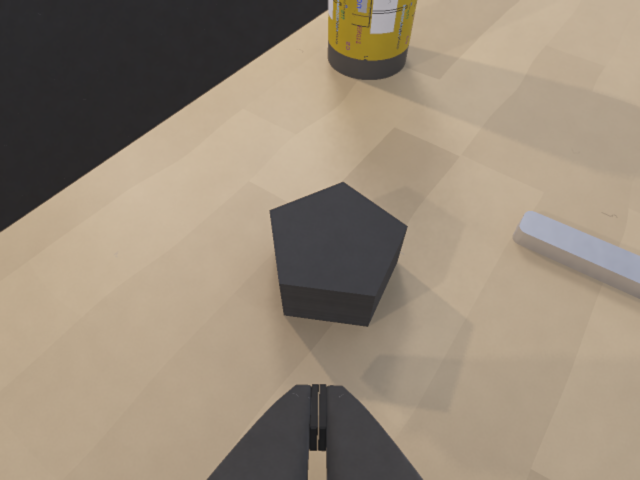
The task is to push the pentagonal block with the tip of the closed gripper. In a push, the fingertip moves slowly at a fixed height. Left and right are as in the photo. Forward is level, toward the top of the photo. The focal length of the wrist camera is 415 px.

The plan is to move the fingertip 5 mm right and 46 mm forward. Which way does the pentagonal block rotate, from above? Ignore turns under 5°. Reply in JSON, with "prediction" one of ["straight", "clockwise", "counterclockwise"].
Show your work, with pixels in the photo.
The push goes from [319, 393] to [330, 280].
In the photo, it goes mostly up.
The center of mass is at [333, 254]. Projected to the push's height, it's at [334, 245].
The push's line passes through the center of mass.
Pushing up, through the center of mass, slides it with almost no turn.
Answer: {"prediction": "straight"}

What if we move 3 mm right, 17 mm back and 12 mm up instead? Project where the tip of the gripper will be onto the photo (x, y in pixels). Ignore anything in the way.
[330, 440]
